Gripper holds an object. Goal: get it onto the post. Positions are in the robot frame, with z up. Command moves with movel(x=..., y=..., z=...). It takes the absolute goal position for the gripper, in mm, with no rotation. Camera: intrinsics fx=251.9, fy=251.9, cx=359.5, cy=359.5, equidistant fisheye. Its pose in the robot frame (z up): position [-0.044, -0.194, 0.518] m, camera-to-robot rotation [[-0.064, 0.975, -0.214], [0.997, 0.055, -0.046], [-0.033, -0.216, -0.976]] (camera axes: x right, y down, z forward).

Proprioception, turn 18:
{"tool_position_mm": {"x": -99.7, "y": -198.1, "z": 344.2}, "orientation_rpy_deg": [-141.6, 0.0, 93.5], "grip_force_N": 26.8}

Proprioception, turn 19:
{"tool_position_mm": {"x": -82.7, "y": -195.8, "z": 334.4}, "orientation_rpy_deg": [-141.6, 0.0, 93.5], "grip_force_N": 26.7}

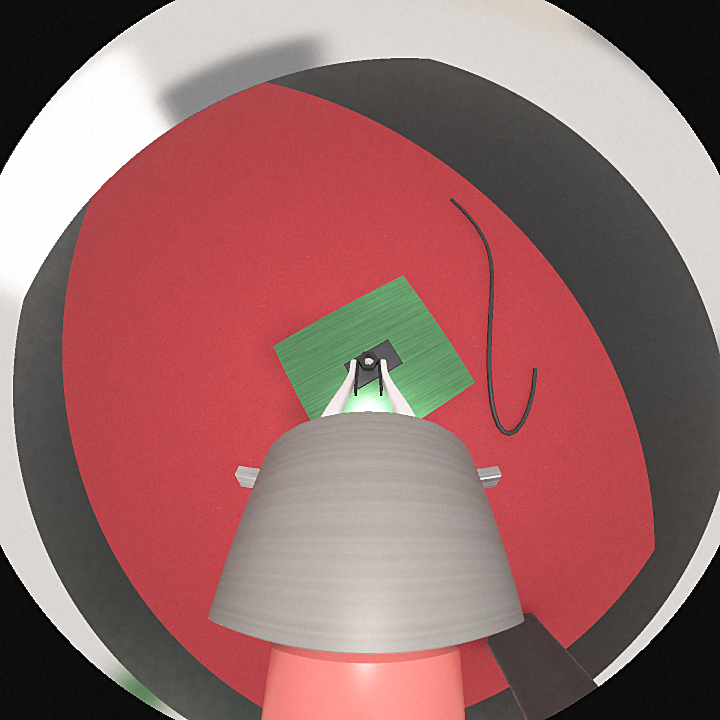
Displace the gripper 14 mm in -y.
movel(x=-82.7, y=-209.8, z=334.4)

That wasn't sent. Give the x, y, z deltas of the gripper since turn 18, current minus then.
{"x": 17.0, "y": 2.3, "z": -9.8}

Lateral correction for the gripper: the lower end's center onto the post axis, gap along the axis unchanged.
movel(x=-86.9, y=-194.7, z=334.4)
